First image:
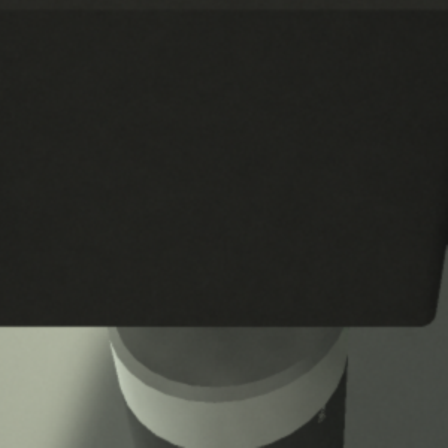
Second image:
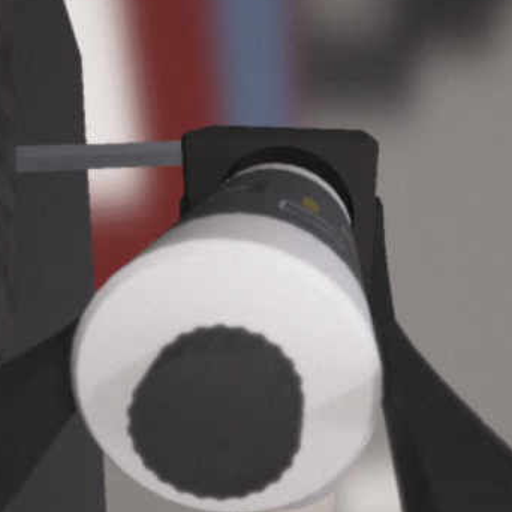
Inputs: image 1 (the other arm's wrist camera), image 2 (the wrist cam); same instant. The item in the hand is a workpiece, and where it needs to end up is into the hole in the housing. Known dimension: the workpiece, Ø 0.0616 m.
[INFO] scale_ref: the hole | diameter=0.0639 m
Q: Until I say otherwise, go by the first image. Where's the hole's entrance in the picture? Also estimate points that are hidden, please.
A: (224, 205)

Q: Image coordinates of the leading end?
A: (230, 283)

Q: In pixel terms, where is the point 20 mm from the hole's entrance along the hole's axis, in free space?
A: (228, 266)

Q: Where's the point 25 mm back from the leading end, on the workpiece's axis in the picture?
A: (236, 350)

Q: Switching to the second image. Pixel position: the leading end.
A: (277, 240)

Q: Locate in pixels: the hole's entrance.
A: (283, 220)

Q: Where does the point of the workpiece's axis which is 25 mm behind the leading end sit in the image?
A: (272, 256)

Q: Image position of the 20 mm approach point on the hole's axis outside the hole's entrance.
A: (280, 230)

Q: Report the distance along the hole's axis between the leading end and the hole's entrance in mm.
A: 22.2 mm

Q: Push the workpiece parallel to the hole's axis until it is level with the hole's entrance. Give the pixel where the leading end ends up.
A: (281, 228)

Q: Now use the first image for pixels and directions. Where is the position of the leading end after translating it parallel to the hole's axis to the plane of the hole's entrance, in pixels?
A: (225, 214)

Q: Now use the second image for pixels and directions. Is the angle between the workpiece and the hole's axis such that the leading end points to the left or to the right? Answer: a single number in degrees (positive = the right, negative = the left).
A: 0

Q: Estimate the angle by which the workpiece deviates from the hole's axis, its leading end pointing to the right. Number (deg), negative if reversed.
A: 0

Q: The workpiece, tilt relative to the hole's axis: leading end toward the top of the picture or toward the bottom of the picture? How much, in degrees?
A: 0°

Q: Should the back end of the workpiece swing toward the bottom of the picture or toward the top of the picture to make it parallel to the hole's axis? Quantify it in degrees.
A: 0°

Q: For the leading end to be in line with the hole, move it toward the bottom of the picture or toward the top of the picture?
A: up

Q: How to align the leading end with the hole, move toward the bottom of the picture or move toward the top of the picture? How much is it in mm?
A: up, 3.5 mm
